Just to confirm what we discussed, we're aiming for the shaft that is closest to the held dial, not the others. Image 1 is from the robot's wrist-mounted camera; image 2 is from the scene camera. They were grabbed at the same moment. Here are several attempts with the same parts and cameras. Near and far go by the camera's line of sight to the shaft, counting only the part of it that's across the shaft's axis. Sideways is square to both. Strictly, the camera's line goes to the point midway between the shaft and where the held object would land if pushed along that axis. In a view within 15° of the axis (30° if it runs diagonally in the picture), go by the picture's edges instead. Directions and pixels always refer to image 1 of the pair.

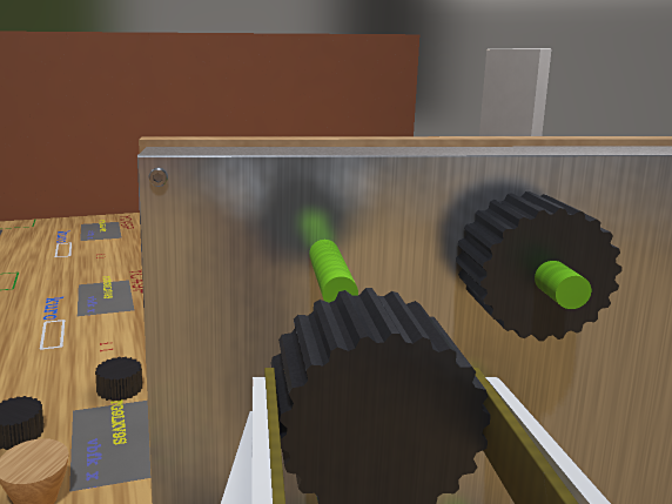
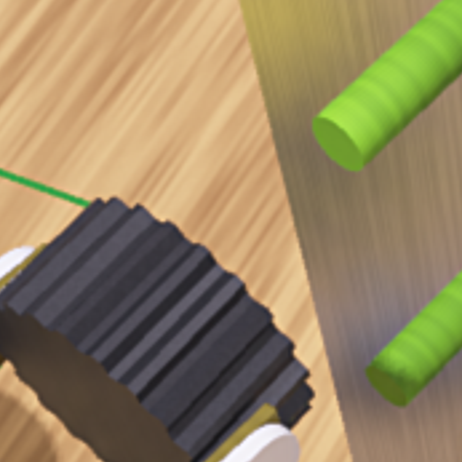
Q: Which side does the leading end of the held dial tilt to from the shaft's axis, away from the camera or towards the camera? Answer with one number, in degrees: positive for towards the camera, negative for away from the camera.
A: +2
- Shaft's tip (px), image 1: [340, 293]
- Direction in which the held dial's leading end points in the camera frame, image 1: [-0.04, -0.25, 0.97]
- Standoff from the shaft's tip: 25.3 mm

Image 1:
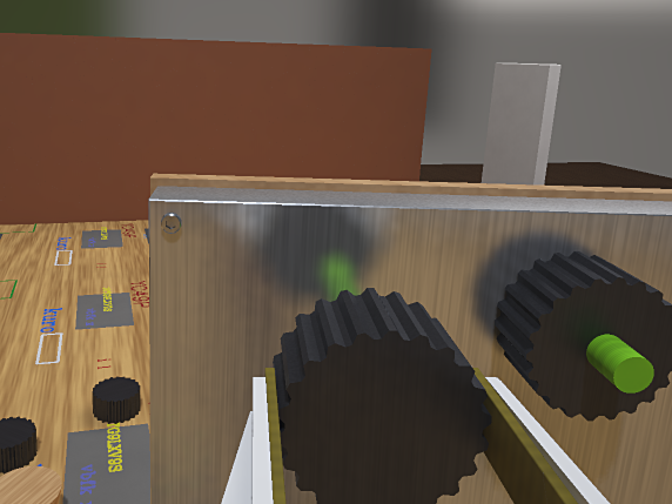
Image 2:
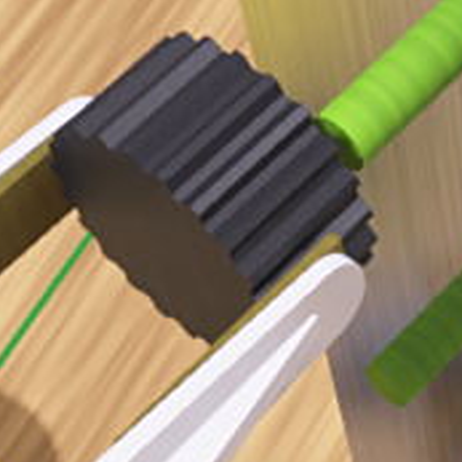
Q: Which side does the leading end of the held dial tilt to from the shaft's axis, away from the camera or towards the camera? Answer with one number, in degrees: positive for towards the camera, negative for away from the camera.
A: 0
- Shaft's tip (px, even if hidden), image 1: [372, 367]
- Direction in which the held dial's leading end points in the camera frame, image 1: [0.00, -0.22, 0.98]
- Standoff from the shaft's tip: 8.1 mm

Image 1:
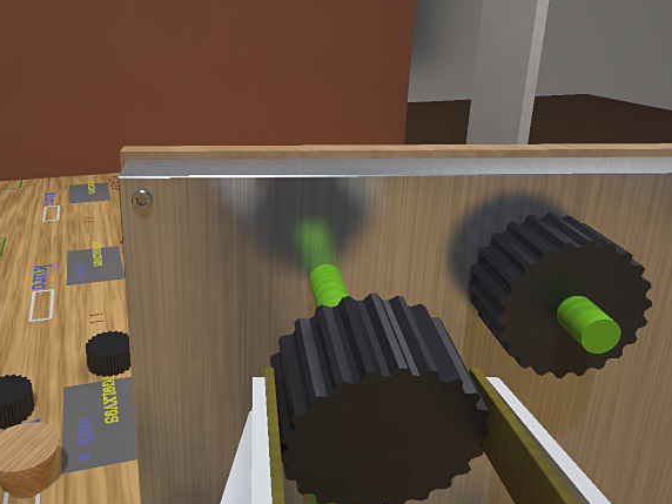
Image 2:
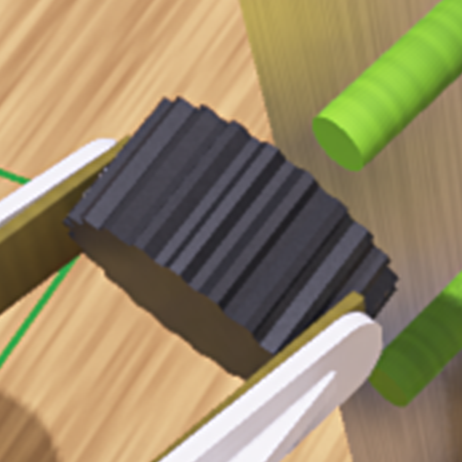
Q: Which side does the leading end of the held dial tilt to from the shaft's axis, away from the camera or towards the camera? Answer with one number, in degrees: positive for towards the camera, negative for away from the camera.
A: +11
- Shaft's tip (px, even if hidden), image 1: [345, 339]
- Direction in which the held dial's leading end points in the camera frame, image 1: [-0.07, -0.49, 0.87]
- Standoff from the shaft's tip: 10.9 mm
